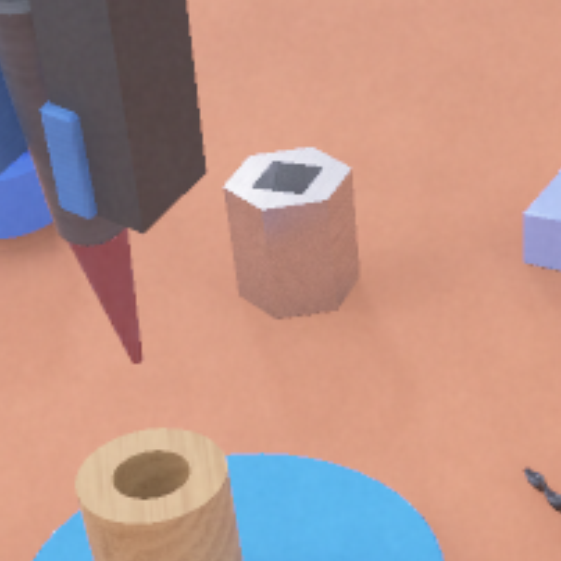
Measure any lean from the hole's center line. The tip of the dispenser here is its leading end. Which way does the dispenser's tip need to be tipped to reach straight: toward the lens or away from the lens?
Toward the lens, by 15°.

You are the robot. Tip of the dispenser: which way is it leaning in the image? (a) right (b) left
a

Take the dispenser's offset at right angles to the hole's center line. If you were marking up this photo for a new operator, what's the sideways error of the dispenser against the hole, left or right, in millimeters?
Right, 2 mm

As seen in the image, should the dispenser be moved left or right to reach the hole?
Left

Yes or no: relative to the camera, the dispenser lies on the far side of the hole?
Yes

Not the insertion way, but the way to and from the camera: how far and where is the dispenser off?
5 mm too far from the camera
